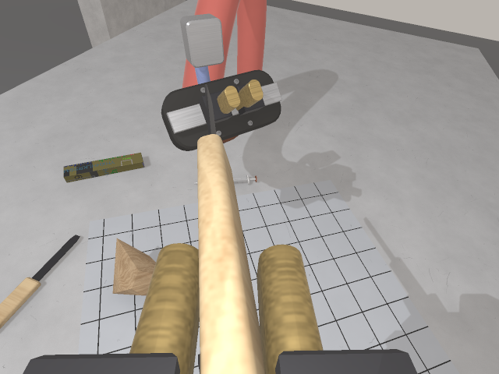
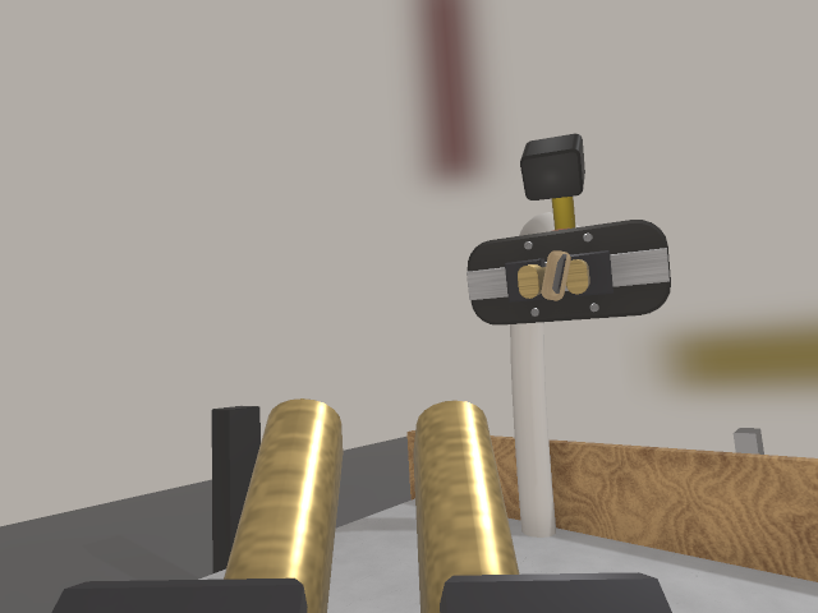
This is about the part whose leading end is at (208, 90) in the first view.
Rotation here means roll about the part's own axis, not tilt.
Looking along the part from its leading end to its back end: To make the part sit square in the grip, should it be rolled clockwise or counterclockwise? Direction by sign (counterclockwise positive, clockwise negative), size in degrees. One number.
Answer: +15.9

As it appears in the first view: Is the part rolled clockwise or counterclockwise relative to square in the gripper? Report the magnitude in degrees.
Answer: 15.9° counterclockwise

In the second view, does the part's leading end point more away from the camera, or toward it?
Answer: Toward
